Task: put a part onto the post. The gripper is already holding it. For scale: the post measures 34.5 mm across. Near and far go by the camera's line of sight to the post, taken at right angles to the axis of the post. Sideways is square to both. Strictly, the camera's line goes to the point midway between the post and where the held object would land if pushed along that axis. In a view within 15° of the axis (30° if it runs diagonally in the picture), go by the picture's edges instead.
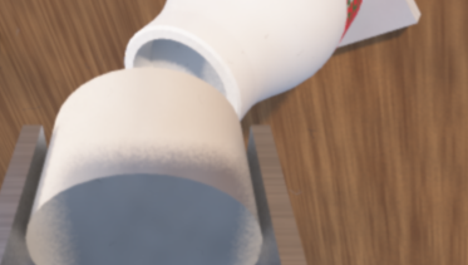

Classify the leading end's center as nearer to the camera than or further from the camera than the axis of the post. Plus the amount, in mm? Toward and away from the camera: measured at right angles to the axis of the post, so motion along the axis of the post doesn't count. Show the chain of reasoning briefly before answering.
Leading end at (148, 139), post at (177, 88)
Gap along the axis ≈ 19.9 mm
Pushed straight on, it lands at (194, 90)
Its miss has a component of 10.0 px nearer to the camera
Scale that way ≈ 2.69 px/mm
Offset = 10.0 / 2.69 = 3.7 mm
Answer: Nearer, 3.7 mm

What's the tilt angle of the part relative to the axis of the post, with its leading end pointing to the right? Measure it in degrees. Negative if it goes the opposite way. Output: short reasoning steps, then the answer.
Leading end at (148, 139)
20 mm back along its center line: (145, 221)
If it were straight, that would be at (87, 204)
The difference has a component of 52.4 px to the right
At about 5.48 px/mm, that's 52.4 / 5.48 = 9.6 mm
Its rear end leans asin(9.6 / 20) = 29° that way, so its leading end points to the left
Answer: -29

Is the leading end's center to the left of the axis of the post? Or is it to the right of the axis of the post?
Right
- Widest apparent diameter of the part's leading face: 186 px
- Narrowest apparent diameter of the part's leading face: 130 px
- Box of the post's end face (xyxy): [125, 29, 237, 141]
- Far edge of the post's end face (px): (150, 116)
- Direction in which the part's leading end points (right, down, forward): [0.00, -0.59, 0.81]
